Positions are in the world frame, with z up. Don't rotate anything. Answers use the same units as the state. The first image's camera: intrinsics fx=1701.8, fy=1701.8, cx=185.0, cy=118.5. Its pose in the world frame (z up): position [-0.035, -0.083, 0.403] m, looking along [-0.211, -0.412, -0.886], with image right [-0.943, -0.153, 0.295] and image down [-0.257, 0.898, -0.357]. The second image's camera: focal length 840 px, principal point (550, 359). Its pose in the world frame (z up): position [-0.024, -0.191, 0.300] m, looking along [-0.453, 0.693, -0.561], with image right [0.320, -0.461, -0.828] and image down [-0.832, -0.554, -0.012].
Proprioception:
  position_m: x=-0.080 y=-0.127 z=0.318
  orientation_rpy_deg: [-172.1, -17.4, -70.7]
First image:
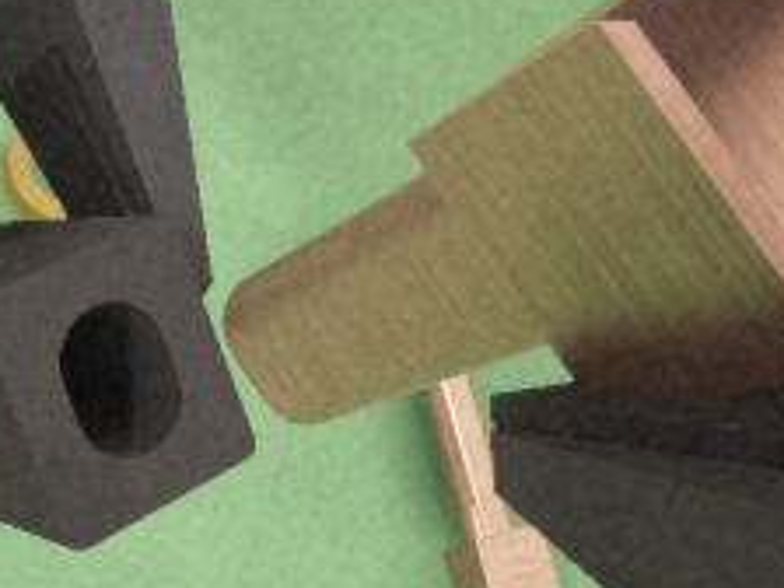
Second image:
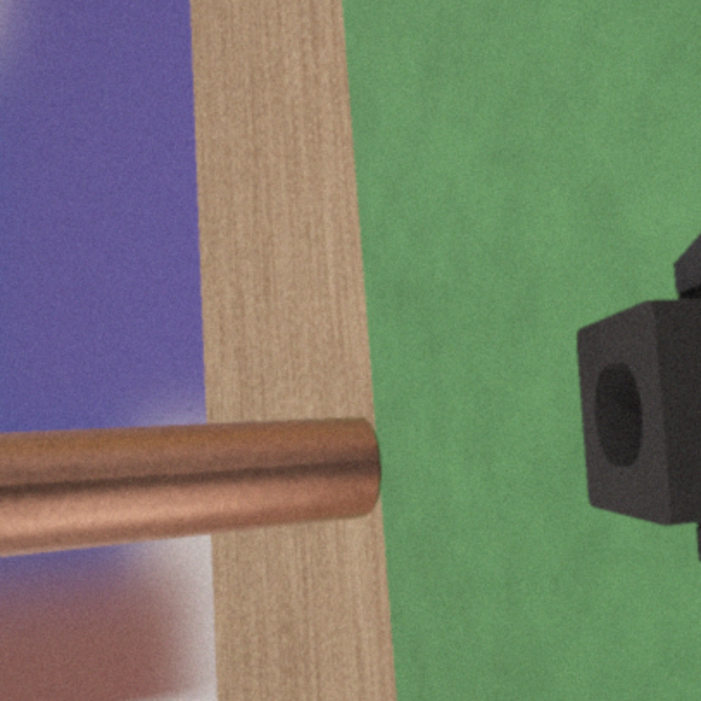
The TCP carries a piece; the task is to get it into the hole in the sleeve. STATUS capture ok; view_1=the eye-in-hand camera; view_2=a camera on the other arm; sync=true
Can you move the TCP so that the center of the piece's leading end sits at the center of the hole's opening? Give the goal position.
x=-0.072 y=-0.129 z=0.289
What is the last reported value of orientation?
[-172.1, -17.4, -70.7]
